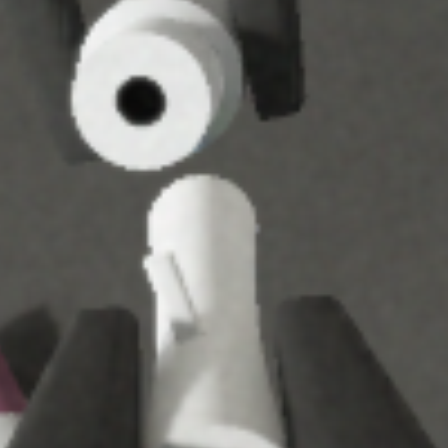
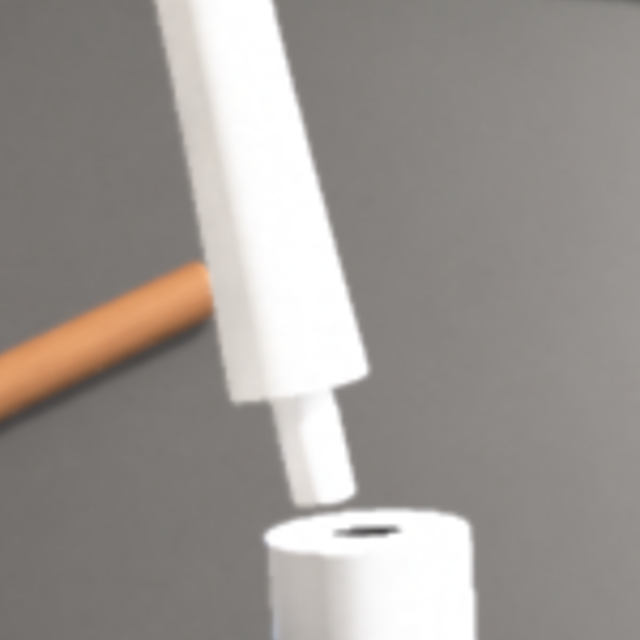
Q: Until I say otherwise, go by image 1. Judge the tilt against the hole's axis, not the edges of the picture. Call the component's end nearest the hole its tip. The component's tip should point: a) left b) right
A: b

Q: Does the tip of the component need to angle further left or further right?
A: Further right

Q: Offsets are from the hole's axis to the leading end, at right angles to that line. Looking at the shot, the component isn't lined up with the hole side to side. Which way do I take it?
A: Left

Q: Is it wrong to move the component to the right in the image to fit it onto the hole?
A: Yes

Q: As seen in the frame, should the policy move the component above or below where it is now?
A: Above

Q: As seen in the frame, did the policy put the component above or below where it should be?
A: Below

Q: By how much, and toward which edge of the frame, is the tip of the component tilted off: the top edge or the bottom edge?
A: 2° toward the bottom edge

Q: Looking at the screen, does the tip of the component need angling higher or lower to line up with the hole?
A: Higher

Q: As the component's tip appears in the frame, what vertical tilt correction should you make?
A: Tip tilted up
